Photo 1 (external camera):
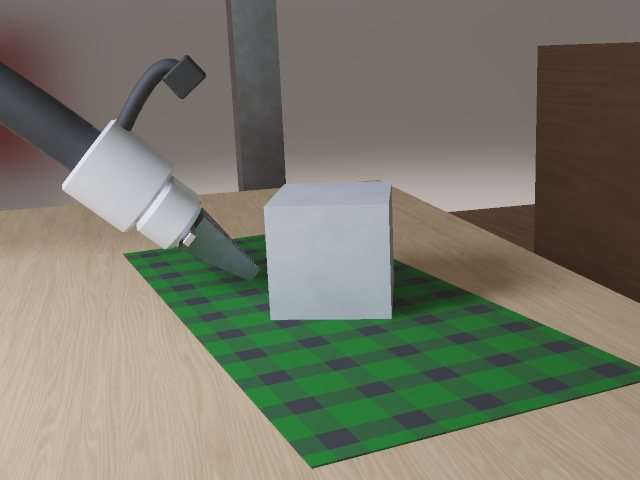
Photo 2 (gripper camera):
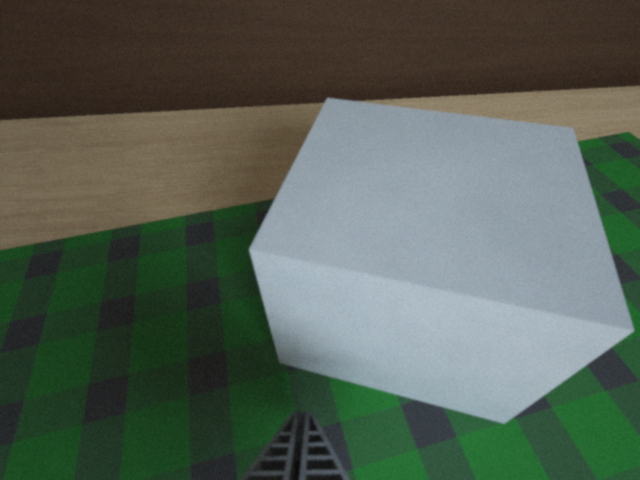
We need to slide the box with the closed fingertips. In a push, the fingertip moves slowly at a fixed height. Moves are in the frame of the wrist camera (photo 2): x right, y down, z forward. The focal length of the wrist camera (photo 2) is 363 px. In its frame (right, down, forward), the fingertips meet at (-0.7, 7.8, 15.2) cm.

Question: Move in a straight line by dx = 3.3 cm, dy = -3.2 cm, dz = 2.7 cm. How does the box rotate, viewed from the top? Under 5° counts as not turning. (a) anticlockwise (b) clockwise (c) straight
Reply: c

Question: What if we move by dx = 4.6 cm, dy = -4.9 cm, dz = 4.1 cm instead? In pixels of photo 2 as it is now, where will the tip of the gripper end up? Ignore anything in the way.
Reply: (393, 294)
